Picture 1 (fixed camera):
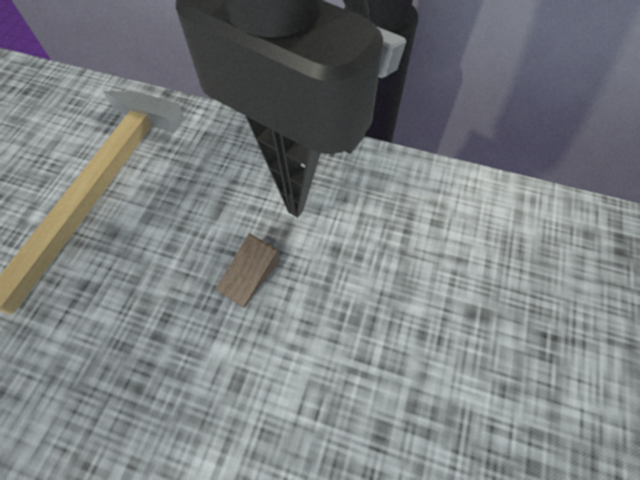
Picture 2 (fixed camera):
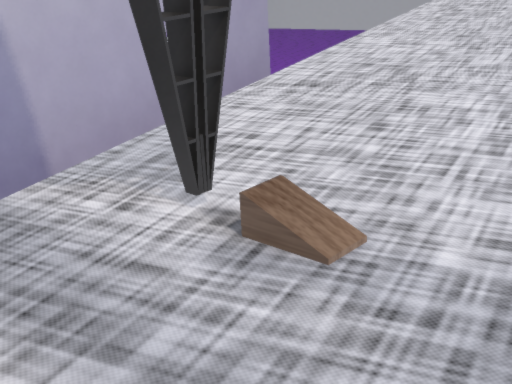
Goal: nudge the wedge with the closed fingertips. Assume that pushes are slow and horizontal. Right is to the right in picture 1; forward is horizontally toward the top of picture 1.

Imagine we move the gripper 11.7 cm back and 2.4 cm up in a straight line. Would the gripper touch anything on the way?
No.
